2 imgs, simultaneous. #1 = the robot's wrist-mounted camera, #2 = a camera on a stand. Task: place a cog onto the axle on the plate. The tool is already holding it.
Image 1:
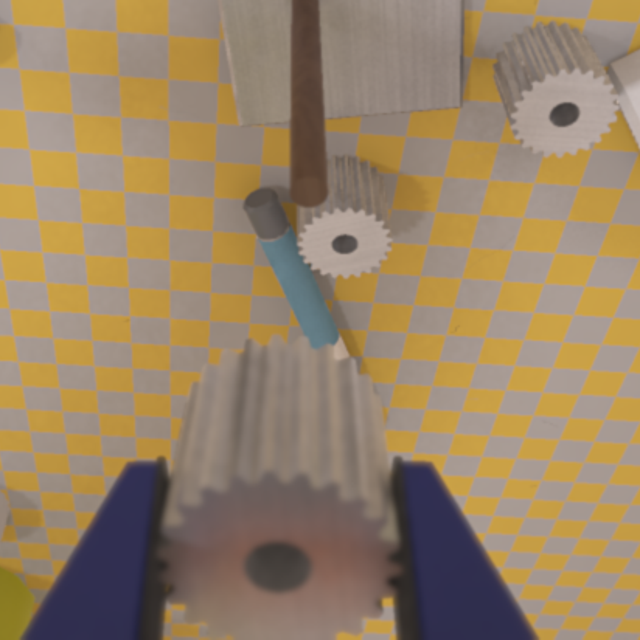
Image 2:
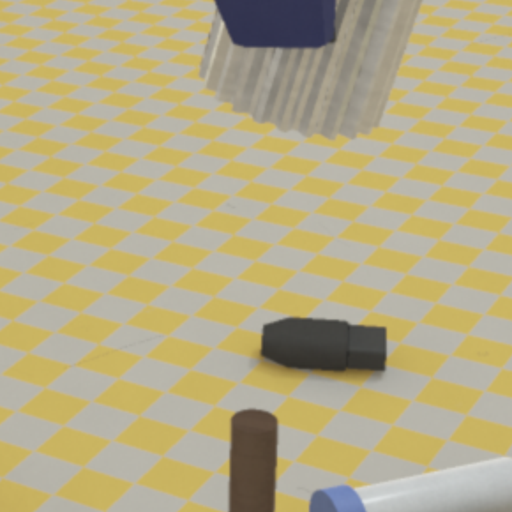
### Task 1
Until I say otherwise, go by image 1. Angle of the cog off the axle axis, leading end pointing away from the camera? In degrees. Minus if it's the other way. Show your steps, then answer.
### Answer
Leading end at [283, 418]
20 mm back along its center line: [278, 554]
If it were straight, that would be at [281, 588]
The difference has a component of 27.1 px towards the camera
At about 5.39 px/mm, that's 27.1 / 5.39 = 5.0 mm
Its tail end leans asin(5.0 / 20) = 14° that way, so its leading end points away from the camera
So: +14
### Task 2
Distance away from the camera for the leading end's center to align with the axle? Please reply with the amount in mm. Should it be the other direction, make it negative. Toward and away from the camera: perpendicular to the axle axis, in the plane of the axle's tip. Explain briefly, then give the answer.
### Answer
Image 1: leading end at [283, 418], axle at [309, 192]
Image 2: leading end at [289, 93], axle at [254, 420]
Let g be the gap along the axis, d the offset away from image 1's camera, and s the offset to the right in image 1
s ≈ -3.5 mm
In image 1 it looks 26.1 mm out along the axis: 0.62 g + 0.78 d + 0.02 s = 26.1
In image 2 it looks 2.9 mm across the axis (right is positive): -0.94 d - 0.33 s = 2.9
Solving: g = 44.5 mm, d = -1.9 mm
So: +1.9
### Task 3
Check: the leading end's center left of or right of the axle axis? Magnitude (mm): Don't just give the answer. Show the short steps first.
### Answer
Leading end at [283, 418], axle at [309, 192]
Gap along the axis ≈ 44.3 mm
Pushed straight on, it lands at [286, 183]
Its miss has a component of 22.4 px left
Scale that way ≈ 6.37 px/mm
Offset = 22.4 / 6.37 = 3.5 mm
So: Left, 3.5 mm
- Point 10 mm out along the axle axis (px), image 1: [309, 234]
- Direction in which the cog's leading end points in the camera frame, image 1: [0.03, -0.39, 0.92]
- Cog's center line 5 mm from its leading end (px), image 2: [300, 57]
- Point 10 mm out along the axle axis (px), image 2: [256, 352]
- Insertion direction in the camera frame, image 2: [0.02, 0.93, 0.36]
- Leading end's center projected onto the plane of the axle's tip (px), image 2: [276, 411]
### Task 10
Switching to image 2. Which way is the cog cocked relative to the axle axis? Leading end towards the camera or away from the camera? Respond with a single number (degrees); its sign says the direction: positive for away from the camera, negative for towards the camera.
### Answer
+4
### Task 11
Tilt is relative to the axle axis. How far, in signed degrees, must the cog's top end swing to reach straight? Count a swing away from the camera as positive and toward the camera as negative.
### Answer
+4°
